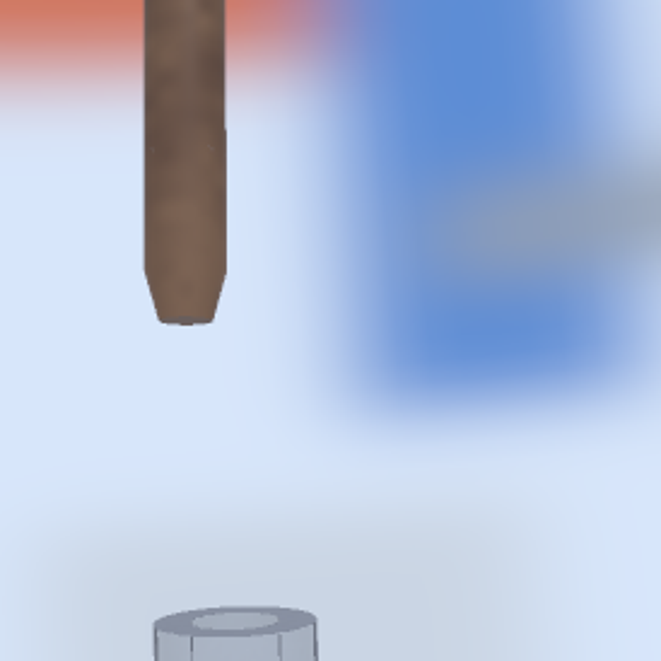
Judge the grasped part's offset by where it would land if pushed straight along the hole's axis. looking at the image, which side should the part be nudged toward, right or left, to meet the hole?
right

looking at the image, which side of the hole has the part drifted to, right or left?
left

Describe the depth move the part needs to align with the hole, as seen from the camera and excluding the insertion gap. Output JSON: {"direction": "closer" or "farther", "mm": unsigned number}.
{"direction": "closer", "mm": 4.3}

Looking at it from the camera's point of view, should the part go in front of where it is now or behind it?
front

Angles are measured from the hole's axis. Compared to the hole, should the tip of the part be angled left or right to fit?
Right.

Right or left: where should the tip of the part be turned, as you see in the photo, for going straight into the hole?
right

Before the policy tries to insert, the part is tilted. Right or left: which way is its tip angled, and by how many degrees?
Left, 2 degrees

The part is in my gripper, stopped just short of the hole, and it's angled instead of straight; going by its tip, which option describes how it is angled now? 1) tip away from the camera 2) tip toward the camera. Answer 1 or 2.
2

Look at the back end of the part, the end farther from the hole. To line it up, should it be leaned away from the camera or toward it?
Toward it

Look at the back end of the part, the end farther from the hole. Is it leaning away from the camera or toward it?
Away
